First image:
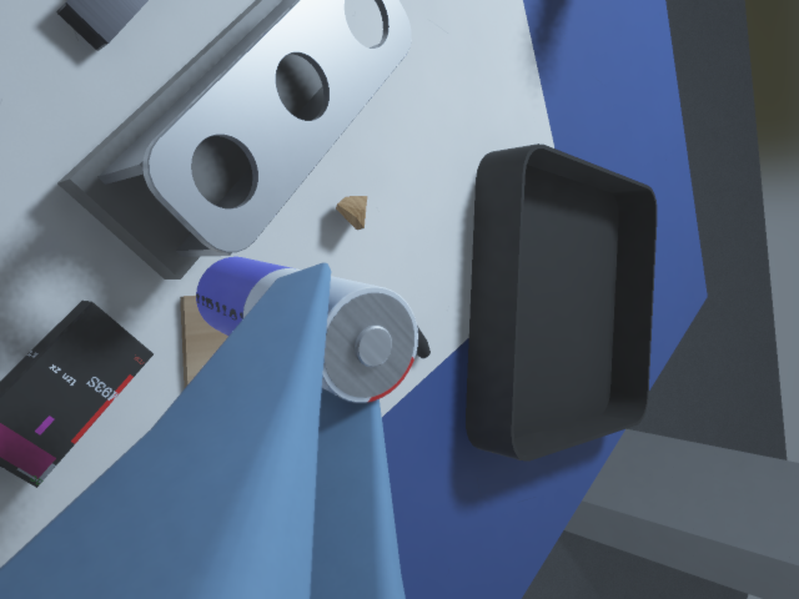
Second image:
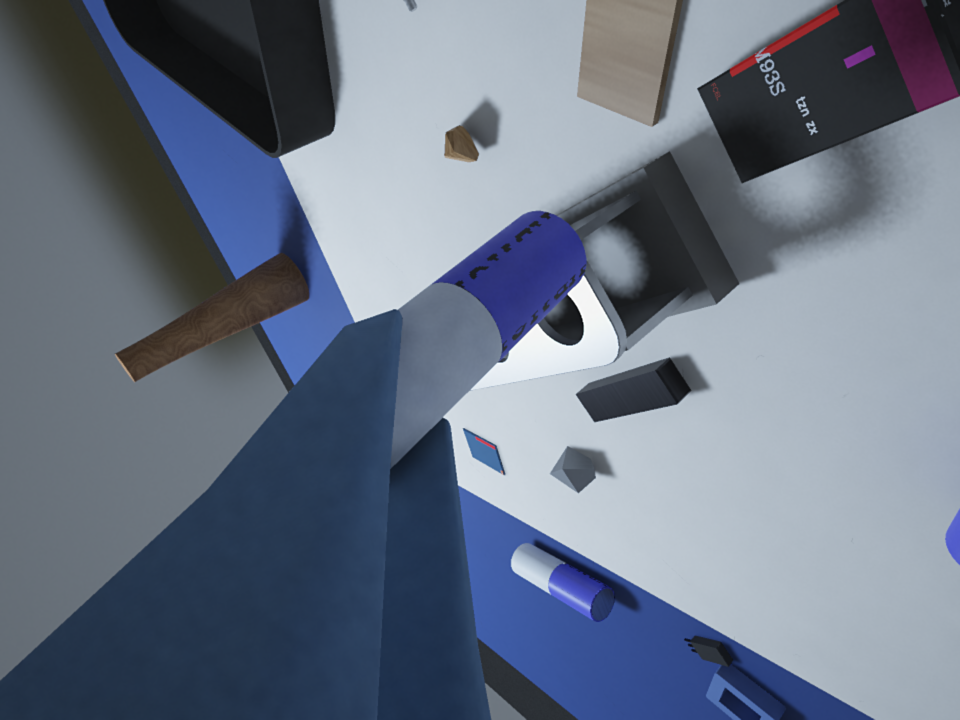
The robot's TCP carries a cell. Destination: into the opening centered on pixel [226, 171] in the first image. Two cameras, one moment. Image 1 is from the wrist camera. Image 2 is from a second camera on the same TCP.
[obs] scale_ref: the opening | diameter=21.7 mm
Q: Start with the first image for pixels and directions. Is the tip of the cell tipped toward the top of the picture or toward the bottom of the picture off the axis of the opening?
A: Up
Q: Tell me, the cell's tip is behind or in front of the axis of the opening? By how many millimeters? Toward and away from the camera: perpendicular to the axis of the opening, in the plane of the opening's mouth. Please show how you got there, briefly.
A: The first image: tip at (234, 294), opening at (226, 171)
The second image: tip at (547, 251), opening at (555, 314)
Let g be the gap along the axis, d the offset away from the first image's camera, and s the offset downward in the first image
s ≈ 34.6 mm
In the first image it looks -7.1 mm out along the axis: 0.5 g + 0.85 d - 0.16 s = -7.1
In the second image it looks -7.2 mm out along the axis: 0.81 g + 0.36 d - 0.46 s = -7.2
Solving: g = 15.7 mm, d = -11.1 mm
Answer: In front, 11.1 mm
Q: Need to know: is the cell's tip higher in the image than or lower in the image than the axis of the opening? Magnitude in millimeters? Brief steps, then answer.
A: Tip at (234, 294), opening at (226, 171)
Gap along the axis ≈ 15.4 mm
Pushed straight in, it lands at (207, 293)
Its miss has a component of 119.5 px toward the bottom of the picture
Scale that way ≈ 3.45 px/mm
Offset = 119.5 / 3.45 = 34.6 mm
Answer: Lower, 34.6 mm
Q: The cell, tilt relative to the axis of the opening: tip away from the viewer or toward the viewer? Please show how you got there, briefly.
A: Tip at (234, 294)
50 mm back along its center line: (319, 326)
If it were straight, that would be at (355, 302)
The difference has a component of 35.6 px toward the viewer
At about 3.8 px/mm, that's 35.6 / 3.8 = 9.4 mm
Its back end leans asin(9.4 / 50) = 11° that way, so its tip points away from the viewer
Answer: Away
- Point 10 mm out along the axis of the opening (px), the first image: (244, 167)
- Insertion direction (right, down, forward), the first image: [-0.72, -0.04, 0.70]
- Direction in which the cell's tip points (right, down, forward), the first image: [-0.58, -0.14, 0.80]
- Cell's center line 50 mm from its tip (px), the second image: (411, 370)
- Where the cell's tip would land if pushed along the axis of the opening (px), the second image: (588, 224)
